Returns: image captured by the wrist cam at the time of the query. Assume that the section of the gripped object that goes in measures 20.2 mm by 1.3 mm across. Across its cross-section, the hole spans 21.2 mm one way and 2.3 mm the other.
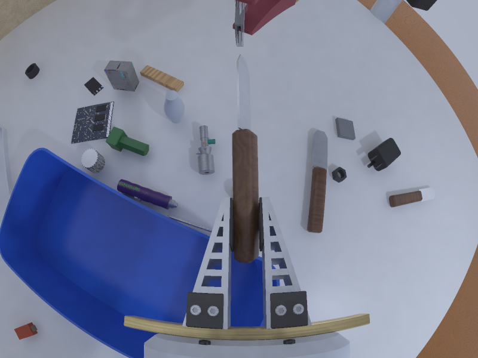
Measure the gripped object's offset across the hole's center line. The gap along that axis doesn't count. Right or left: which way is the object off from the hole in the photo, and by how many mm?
Right, 3 mm
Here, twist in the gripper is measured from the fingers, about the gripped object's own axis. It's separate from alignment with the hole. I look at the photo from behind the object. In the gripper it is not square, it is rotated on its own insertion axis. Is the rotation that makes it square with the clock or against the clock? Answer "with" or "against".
with
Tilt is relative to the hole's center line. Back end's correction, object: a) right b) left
b
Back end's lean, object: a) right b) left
a
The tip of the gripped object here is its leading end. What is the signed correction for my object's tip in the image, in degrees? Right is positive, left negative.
3°
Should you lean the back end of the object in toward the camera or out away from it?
away
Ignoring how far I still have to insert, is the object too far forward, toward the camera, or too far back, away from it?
It's too far back.
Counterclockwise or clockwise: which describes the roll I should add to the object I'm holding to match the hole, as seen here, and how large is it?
Clockwise, 20°.
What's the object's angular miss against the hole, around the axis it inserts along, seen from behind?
20 degrees counterclockwise
